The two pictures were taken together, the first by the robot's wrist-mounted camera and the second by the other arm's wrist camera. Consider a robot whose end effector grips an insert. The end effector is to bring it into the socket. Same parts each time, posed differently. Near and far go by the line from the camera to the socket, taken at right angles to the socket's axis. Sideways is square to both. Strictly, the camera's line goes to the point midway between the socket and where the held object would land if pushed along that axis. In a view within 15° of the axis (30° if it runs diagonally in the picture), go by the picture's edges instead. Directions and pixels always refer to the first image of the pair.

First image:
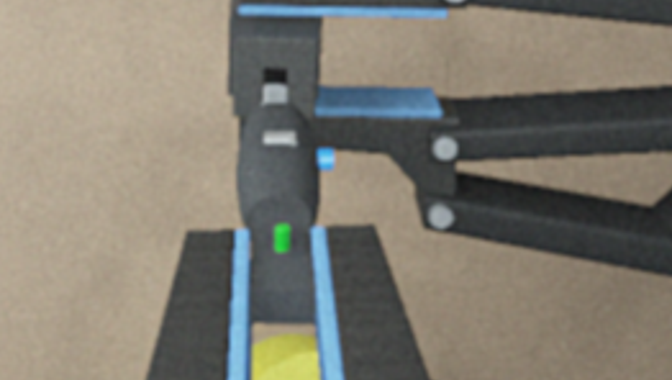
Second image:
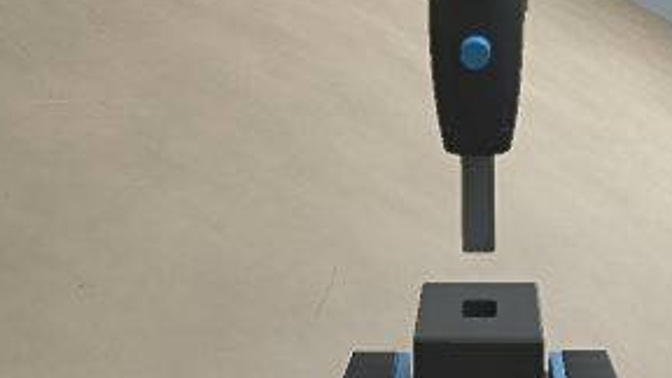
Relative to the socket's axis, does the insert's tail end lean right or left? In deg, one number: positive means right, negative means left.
0
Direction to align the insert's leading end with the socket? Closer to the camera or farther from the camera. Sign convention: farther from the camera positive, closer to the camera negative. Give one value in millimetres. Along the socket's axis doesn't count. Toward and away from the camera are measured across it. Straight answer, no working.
0.0
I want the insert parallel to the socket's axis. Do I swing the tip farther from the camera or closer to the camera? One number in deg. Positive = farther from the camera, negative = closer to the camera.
0
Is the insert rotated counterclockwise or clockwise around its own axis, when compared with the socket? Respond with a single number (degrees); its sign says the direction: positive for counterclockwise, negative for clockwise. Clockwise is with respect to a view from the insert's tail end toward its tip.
0
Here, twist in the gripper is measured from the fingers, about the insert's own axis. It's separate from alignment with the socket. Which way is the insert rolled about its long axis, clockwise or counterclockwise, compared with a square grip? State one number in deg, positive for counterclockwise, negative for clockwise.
-4
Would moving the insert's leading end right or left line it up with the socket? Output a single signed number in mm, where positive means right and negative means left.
0.0

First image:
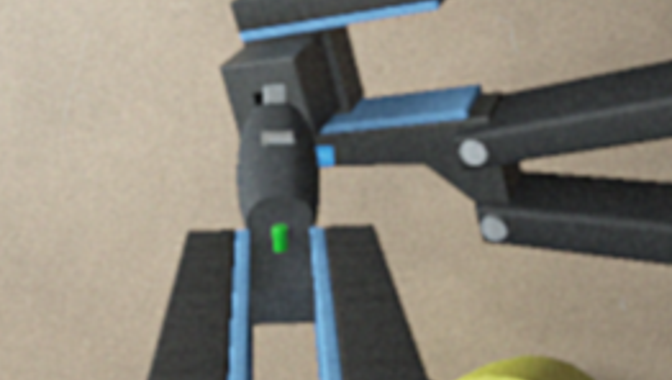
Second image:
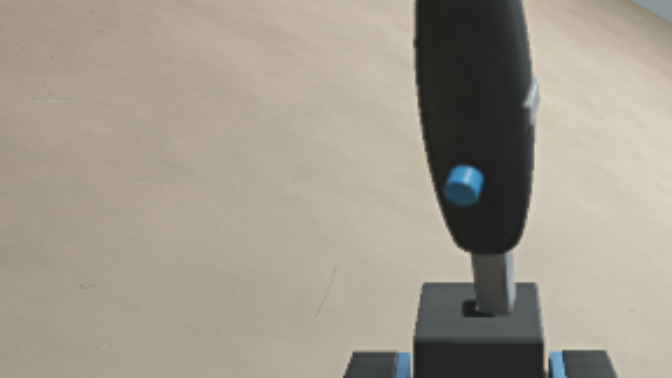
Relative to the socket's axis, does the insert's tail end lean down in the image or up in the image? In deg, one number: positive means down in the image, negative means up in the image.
16
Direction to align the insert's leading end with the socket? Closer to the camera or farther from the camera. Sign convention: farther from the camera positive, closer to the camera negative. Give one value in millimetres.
4.4
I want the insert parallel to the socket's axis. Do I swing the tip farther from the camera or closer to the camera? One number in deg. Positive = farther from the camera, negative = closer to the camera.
-18
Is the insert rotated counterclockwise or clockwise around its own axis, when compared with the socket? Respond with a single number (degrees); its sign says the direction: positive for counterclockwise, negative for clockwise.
-14
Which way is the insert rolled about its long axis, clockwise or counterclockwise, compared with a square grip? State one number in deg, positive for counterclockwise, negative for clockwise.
0

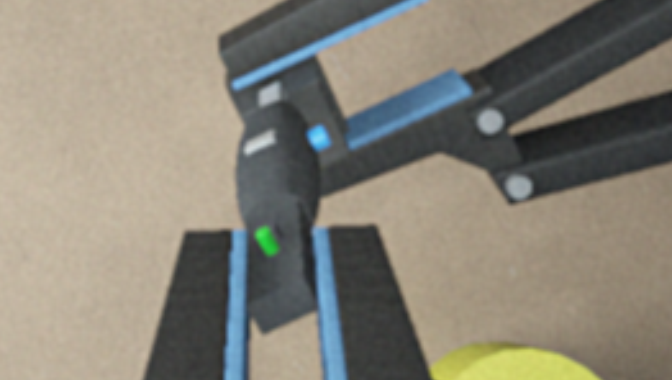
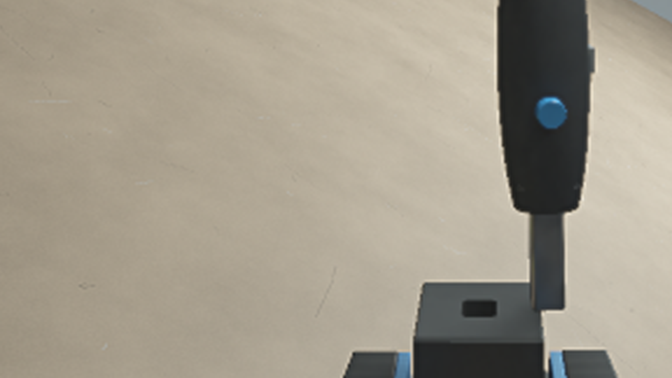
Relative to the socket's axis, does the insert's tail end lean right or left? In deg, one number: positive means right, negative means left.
-4
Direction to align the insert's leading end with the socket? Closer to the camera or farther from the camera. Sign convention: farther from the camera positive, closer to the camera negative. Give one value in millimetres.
8.5
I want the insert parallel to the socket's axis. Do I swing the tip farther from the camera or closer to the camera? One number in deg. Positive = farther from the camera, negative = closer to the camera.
2
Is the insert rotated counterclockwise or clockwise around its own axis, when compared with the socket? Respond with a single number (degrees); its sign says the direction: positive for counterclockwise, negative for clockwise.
3
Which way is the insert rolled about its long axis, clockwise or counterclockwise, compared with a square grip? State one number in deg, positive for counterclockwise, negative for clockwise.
25
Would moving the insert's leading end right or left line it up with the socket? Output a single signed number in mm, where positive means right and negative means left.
1.8

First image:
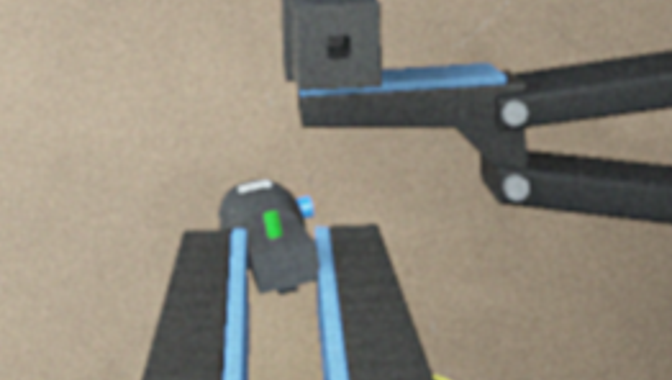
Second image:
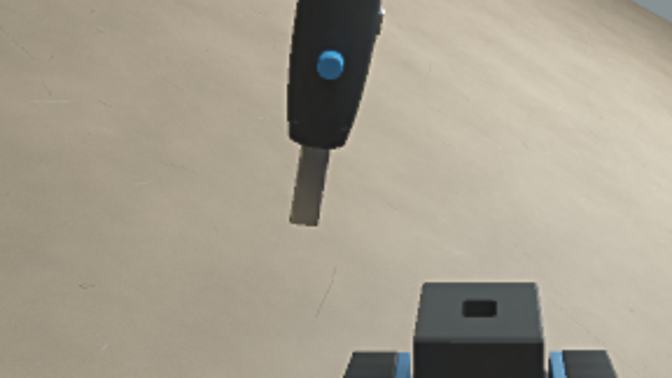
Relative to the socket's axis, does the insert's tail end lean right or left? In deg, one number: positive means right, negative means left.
6
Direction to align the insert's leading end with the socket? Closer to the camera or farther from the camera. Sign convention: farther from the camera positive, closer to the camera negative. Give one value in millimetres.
-21.7
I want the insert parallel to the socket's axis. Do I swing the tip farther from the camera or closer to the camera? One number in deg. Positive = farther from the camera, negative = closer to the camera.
-11
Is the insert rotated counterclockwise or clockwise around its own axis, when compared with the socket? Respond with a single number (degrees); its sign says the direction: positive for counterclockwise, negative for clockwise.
9
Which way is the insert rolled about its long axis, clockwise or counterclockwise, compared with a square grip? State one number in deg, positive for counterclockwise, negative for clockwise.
10
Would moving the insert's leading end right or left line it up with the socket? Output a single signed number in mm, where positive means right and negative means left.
23.0

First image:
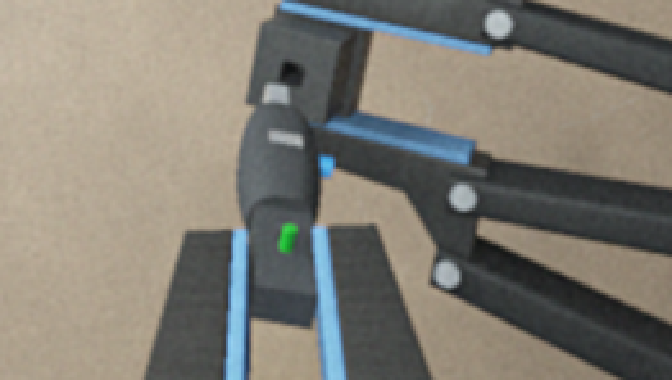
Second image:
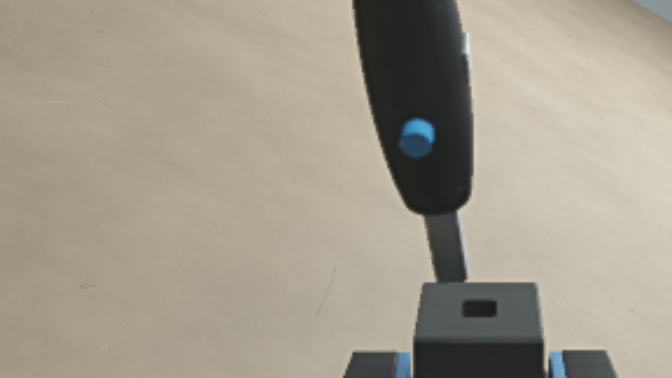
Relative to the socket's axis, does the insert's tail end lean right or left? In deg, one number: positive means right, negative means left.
17
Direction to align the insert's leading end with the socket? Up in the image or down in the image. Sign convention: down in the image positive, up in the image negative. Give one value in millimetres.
-3.1
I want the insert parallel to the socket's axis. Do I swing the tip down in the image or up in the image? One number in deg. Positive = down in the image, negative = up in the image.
9
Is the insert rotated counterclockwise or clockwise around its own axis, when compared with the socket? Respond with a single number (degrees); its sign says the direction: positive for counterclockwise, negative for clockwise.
-2
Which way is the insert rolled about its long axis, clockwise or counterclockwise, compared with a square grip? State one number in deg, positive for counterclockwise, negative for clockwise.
-14
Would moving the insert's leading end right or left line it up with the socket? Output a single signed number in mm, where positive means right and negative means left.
1.7

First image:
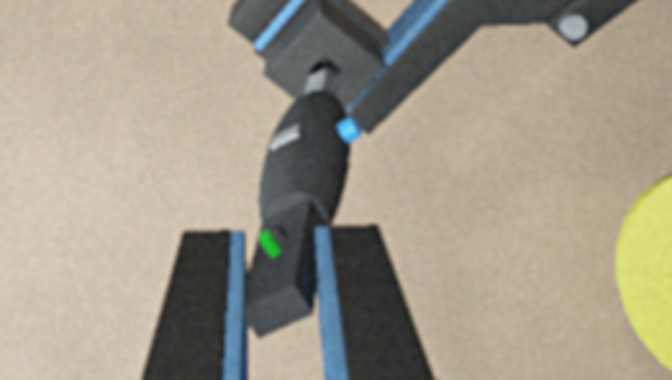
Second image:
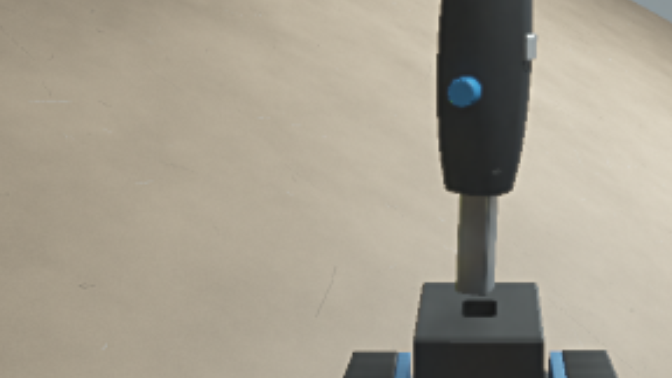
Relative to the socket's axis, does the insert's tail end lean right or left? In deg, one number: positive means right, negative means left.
-8
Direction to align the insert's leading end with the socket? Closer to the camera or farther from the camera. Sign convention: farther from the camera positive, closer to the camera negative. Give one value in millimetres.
-1.2
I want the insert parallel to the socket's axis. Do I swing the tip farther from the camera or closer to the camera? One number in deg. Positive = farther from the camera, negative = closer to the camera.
3
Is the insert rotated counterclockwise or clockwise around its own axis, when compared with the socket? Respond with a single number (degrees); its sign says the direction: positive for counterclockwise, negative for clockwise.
-18
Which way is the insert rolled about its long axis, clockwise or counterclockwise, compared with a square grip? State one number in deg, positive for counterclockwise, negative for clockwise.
30
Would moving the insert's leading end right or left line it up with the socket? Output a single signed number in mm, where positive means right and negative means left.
0.5
